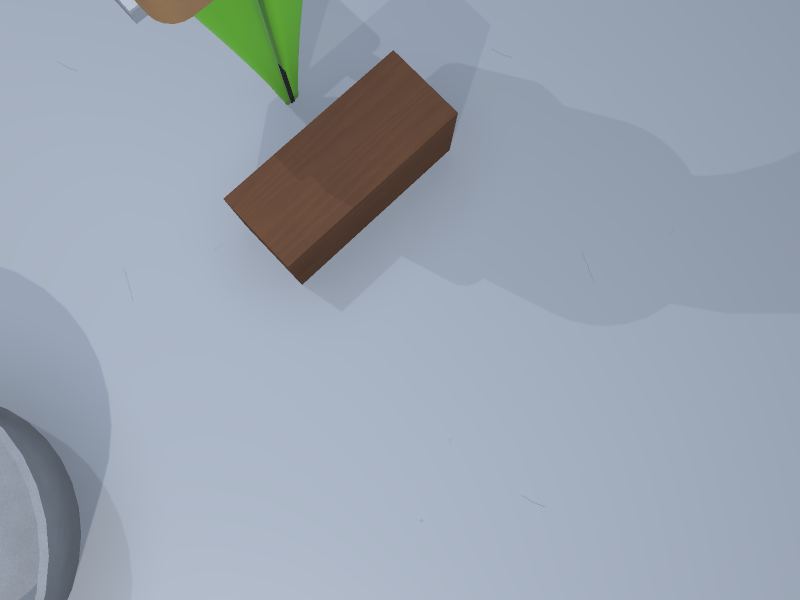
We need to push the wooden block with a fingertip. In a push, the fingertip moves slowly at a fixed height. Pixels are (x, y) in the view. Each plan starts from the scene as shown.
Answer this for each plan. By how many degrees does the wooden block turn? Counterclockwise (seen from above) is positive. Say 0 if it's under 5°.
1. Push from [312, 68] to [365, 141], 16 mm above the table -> -15
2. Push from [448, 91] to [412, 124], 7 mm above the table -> 0
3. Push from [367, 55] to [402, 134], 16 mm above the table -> -24
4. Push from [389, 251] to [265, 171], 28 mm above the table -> -42
